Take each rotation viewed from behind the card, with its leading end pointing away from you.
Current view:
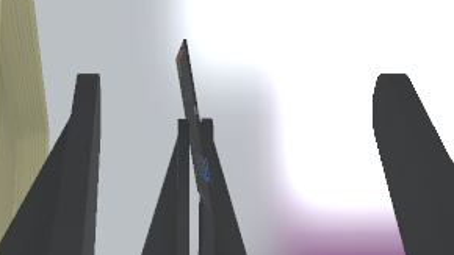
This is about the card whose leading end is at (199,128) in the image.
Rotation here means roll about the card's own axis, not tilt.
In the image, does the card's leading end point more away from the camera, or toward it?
Toward
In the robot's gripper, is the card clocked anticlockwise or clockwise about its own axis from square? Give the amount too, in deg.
9 deg clockwise
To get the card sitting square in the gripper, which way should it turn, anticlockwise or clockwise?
Anticlockwise
